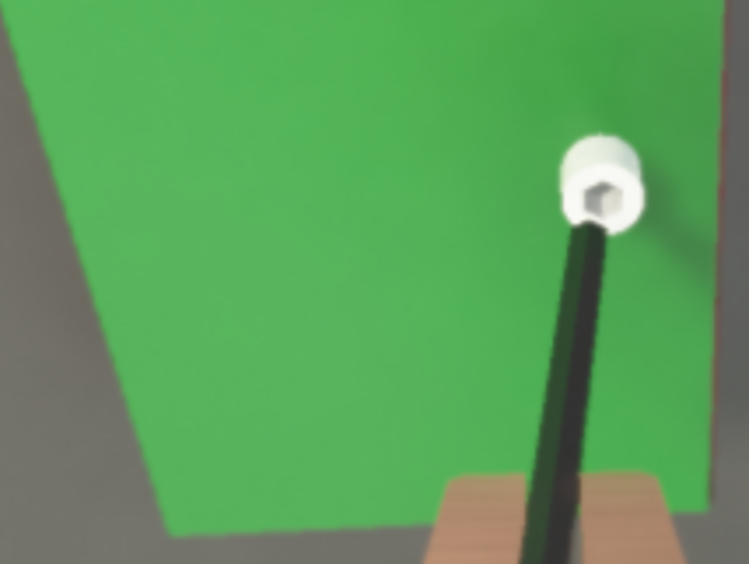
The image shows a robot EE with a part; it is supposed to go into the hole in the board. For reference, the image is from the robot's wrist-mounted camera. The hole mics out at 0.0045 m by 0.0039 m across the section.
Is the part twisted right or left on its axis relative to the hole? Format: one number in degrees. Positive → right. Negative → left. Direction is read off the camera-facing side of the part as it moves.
2.1
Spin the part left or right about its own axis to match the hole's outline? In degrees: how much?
left, 2.1 degrees
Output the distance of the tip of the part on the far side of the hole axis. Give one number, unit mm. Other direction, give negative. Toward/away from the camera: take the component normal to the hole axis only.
-0.4
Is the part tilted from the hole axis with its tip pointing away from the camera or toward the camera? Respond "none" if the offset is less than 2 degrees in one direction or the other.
none
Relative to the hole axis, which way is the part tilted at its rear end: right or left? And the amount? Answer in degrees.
left, 6.1 degrees
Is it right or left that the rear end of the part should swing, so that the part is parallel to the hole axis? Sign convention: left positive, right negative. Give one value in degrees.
-6.1
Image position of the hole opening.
(603, 200)
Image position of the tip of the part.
(589, 234)
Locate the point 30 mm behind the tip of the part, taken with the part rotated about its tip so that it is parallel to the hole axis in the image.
(602, 449)
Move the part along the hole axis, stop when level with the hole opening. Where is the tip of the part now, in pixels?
(587, 197)
